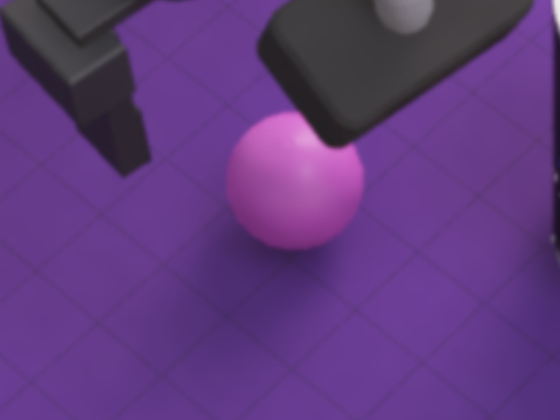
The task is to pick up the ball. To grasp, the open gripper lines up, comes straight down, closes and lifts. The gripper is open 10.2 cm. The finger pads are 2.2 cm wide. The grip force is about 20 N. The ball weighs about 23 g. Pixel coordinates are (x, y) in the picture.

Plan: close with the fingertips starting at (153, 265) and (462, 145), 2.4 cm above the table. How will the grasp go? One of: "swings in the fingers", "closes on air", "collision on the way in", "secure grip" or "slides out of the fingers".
secure grip
